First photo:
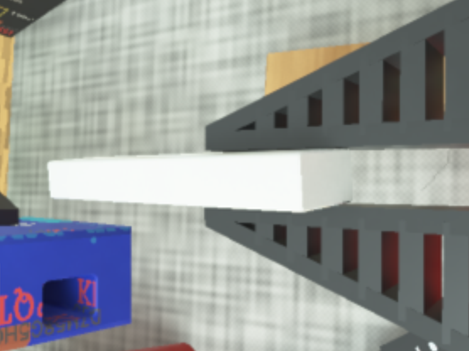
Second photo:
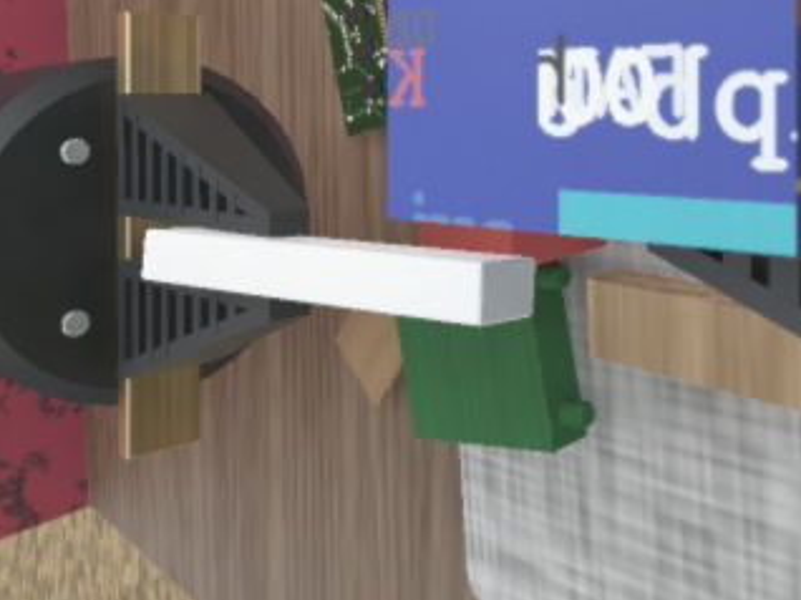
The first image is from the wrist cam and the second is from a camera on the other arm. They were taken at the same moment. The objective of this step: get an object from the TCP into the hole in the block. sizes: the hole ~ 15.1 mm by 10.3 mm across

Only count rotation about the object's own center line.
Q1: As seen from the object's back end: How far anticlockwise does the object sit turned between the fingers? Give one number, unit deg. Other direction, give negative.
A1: 5
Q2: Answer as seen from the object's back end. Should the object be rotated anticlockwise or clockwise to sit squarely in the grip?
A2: Clockwise
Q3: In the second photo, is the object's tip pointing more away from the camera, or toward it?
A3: Toward
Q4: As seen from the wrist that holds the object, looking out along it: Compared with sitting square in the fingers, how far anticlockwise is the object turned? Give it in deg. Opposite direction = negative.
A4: 5
